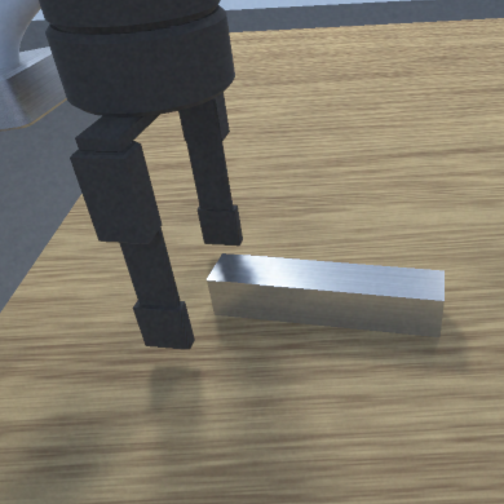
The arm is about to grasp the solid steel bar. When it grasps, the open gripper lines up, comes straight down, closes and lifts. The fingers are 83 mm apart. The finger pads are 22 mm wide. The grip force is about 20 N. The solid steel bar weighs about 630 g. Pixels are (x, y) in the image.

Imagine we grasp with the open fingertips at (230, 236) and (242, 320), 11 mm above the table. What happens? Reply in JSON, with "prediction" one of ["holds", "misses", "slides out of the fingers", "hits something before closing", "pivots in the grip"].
{"prediction": "pivots in the grip"}
